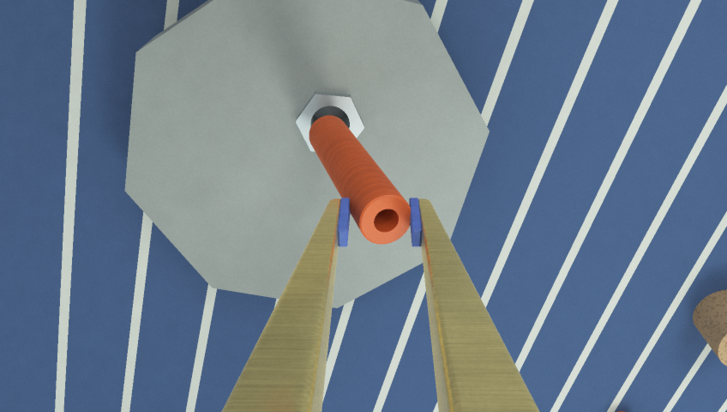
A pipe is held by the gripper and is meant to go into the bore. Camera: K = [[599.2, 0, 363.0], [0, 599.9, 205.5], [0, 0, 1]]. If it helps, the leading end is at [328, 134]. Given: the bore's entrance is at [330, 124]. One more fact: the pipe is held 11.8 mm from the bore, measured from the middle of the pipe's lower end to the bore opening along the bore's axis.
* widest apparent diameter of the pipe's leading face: 40 px
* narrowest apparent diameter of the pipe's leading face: 37 px
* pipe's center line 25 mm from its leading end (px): [344, 159]
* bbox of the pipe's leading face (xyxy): [308, 115, 347, 153]
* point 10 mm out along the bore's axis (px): [330, 134]
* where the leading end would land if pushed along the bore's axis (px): [327, 123]

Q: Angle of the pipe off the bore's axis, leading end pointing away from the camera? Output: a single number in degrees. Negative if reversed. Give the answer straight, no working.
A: 1

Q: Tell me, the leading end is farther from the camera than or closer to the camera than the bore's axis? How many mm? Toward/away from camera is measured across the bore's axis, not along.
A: 1 mm closer

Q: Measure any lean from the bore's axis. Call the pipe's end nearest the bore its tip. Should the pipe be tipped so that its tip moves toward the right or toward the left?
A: Its tip should move toward the right.
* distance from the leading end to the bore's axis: 1 mm
